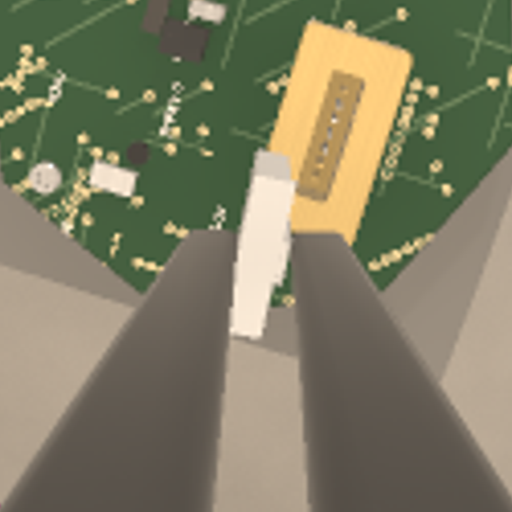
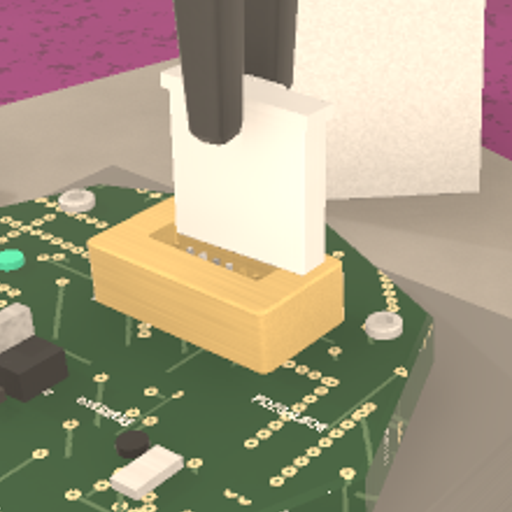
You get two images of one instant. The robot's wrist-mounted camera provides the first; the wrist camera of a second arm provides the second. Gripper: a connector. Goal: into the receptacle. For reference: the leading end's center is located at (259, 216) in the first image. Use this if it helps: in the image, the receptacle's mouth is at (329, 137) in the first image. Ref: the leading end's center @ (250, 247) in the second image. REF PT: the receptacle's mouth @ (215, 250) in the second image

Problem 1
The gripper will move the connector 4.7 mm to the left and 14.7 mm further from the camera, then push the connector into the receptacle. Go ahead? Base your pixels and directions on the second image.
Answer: No. Tilt the connector's back end 2.6° to the left, pivoting on its leading end. Roll it 4.7° clockwise, as seen from its back end. Then make that move, and push it straight in.
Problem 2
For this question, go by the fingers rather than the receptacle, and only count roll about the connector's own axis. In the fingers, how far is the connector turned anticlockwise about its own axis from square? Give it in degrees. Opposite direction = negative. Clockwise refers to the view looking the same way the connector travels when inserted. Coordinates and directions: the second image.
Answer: -11.8
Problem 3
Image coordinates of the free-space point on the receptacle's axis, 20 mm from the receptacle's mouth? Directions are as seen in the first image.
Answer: (330, 158)
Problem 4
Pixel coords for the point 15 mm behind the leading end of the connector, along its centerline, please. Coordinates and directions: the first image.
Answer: (258, 243)
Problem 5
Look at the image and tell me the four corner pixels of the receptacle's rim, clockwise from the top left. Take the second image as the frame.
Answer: (146, 235), (174, 220), (285, 264), (257, 281)
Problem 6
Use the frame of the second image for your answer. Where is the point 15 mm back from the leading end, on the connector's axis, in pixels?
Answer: (248, 144)
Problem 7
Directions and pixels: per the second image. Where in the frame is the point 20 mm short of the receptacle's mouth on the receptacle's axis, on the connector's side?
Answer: (203, 124)
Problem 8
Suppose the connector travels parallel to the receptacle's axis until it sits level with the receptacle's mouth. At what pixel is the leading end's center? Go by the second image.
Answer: (254, 302)
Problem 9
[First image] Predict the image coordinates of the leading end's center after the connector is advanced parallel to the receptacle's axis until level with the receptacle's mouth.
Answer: (262, 204)
